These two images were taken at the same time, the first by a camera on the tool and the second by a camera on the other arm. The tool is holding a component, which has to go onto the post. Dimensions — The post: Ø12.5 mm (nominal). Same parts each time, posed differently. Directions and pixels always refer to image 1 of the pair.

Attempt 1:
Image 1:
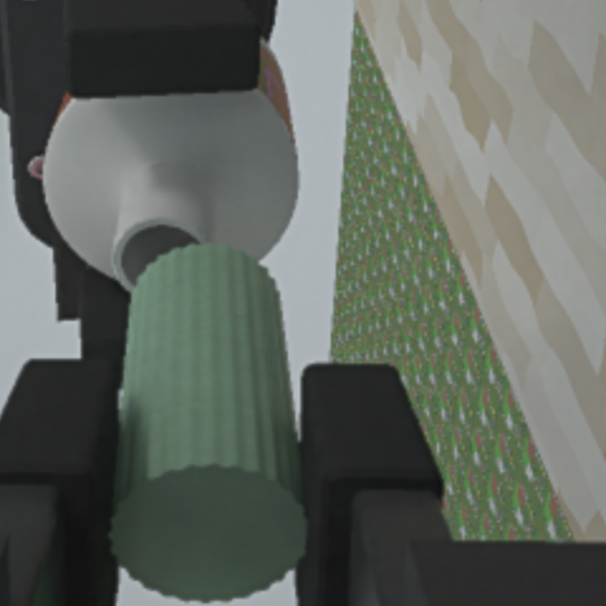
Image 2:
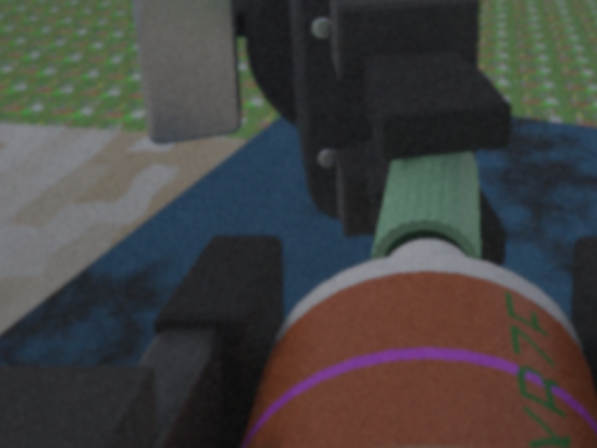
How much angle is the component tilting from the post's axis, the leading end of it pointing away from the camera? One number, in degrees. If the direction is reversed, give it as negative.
-3
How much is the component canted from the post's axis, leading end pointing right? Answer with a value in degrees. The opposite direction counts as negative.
-2
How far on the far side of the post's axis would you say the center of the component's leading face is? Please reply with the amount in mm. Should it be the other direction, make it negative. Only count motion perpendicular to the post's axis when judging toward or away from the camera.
-0.7
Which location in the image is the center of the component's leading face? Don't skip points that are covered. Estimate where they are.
[205, 305]
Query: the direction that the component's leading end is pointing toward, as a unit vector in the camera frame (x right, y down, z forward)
[-0.02, -0.45, 0.89]

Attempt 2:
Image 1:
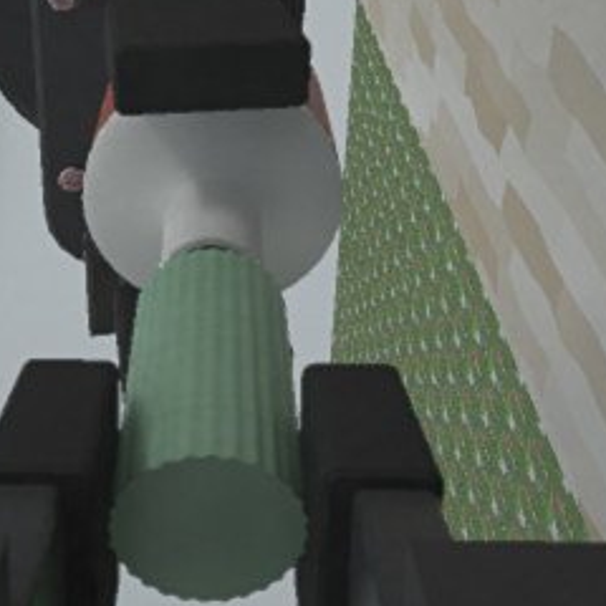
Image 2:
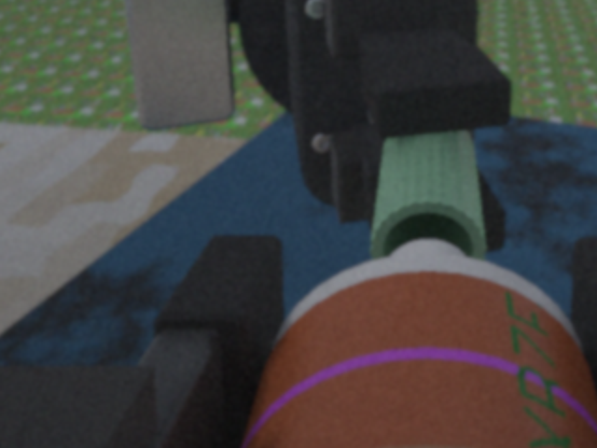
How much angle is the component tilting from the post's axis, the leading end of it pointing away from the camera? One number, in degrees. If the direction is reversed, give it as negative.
0
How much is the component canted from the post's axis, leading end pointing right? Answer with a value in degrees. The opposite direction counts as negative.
0
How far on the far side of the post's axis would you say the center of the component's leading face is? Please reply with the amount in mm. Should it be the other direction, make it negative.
0.0
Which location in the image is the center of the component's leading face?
[211, 311]
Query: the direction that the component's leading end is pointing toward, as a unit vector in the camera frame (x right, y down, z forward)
[0.00, -0.41, 0.91]

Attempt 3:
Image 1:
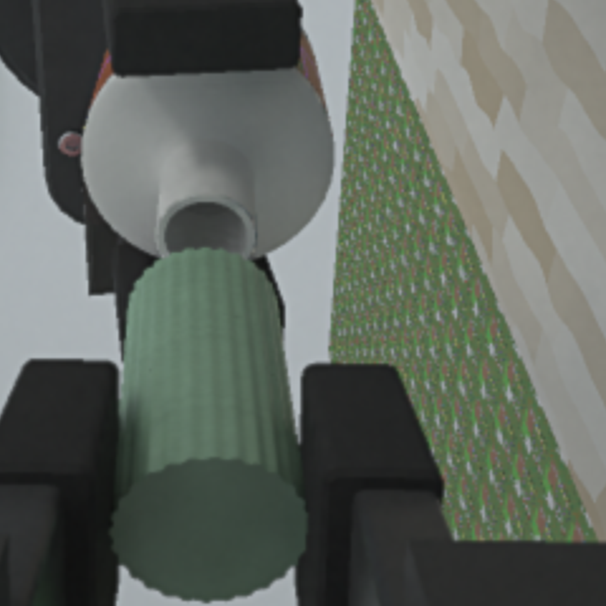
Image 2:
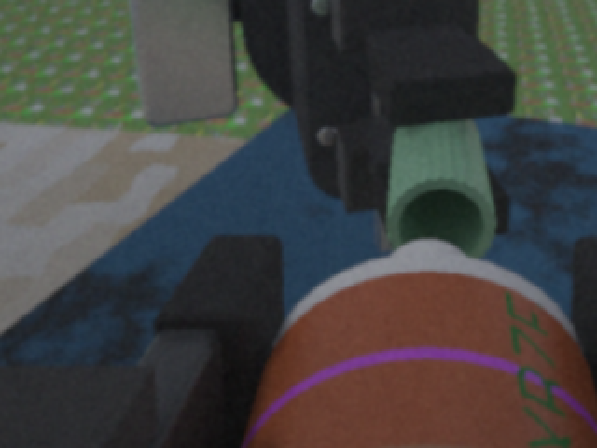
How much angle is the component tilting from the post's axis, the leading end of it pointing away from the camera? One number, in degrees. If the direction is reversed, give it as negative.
1
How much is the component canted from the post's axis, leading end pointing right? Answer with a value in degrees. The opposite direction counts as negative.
-2
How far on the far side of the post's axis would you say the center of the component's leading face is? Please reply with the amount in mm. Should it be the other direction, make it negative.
2.0
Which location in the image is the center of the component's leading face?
[203, 310]
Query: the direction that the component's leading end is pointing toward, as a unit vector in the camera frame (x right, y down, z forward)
[-0.04, -0.41, 0.91]

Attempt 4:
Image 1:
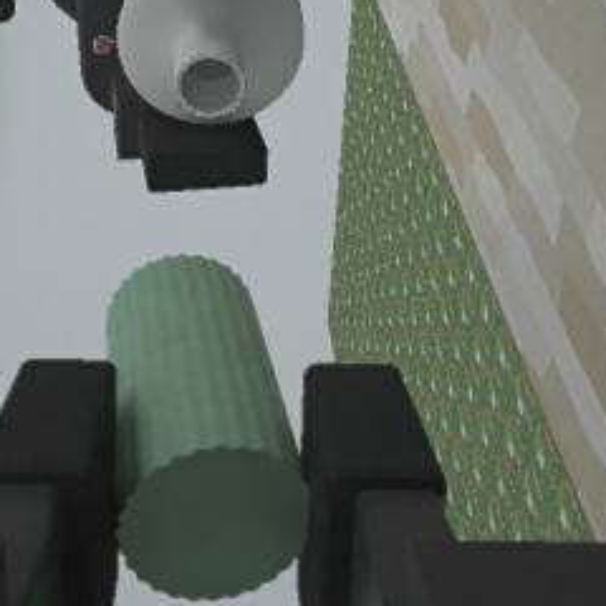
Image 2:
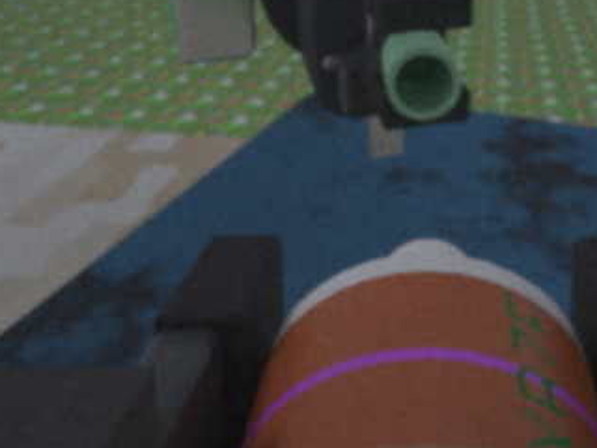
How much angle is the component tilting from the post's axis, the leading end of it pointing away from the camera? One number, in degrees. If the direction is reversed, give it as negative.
6
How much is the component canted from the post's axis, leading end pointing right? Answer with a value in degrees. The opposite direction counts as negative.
-8
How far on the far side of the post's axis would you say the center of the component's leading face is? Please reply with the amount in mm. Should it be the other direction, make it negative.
-1.1
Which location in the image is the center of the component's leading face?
[180, 318]
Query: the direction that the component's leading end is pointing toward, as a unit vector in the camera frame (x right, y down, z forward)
[-0.14, -0.36, 0.92]

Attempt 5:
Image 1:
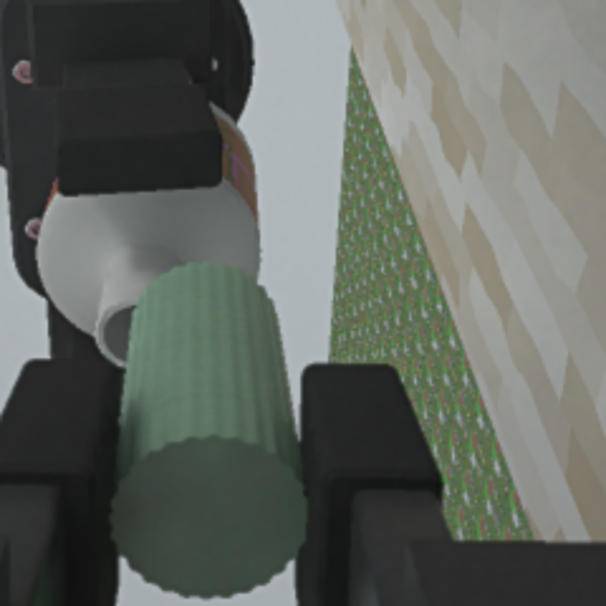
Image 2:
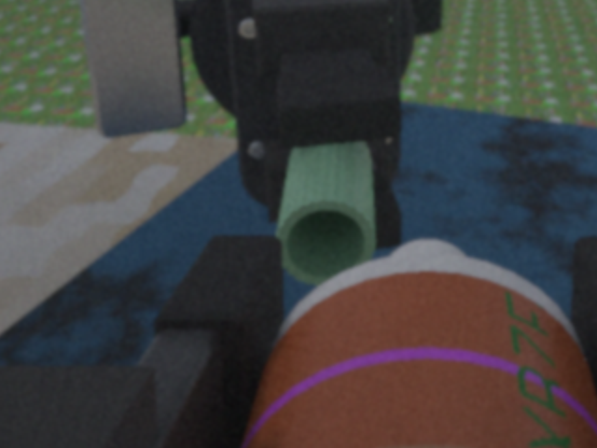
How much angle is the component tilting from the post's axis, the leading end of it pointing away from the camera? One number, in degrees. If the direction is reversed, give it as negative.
6
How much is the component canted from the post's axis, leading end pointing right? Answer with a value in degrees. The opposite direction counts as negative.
-1
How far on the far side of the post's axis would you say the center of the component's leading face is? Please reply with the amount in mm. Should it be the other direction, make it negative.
-18.0
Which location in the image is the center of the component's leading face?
[205, 327]
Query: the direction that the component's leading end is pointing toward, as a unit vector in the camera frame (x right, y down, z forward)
[-0.03, -0.31, 0.95]

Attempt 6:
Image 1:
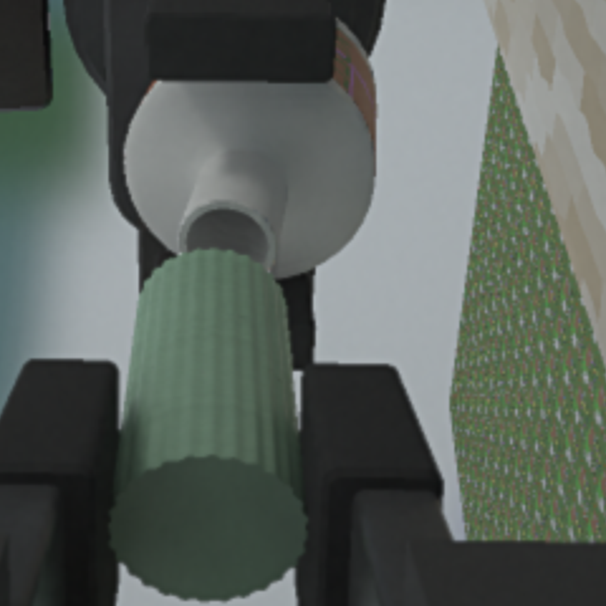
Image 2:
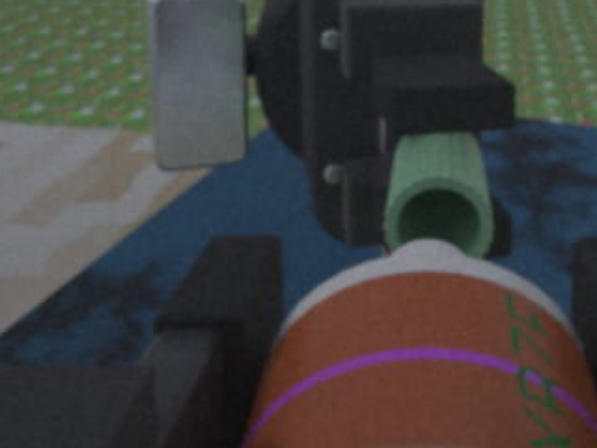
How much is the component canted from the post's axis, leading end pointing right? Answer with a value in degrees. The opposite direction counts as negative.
-9
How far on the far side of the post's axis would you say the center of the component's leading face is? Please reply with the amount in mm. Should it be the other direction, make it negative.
1.6
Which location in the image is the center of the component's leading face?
[211, 311]
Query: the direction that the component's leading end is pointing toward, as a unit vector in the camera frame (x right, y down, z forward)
[0.00, -0.41, 0.91]
